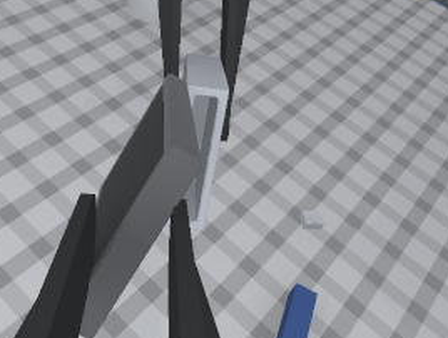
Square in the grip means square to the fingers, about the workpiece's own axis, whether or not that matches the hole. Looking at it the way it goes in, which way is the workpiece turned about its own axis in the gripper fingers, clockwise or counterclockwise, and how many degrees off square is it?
27° clockwise
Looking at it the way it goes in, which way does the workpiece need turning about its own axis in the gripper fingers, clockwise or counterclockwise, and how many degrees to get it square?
27° counterclockwise
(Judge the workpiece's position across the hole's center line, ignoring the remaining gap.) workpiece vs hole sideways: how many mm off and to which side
22 mm, left
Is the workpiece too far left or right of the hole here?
left
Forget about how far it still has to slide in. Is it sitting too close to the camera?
Yes
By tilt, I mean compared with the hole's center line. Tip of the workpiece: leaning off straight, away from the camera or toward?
Away
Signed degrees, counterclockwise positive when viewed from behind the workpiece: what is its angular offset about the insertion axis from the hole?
-22
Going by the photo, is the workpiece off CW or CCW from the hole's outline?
It's off 22° CW.
